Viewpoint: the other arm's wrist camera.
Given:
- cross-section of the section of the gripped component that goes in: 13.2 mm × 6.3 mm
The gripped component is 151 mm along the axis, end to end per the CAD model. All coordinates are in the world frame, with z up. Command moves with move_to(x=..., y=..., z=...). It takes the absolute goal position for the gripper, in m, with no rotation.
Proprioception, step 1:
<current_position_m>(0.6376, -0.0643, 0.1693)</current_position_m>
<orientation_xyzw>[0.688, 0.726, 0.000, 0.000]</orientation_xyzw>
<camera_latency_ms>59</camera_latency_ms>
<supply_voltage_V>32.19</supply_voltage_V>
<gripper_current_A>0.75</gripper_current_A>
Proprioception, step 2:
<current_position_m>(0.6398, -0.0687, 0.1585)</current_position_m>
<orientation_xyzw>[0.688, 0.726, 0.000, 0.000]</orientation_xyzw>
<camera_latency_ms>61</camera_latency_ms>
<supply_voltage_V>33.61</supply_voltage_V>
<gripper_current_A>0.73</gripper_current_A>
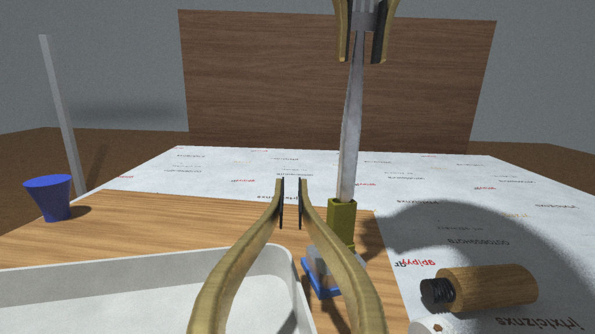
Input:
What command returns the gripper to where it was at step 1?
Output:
move_to(x=0.6376, y=-0.0643, z=0.1693)
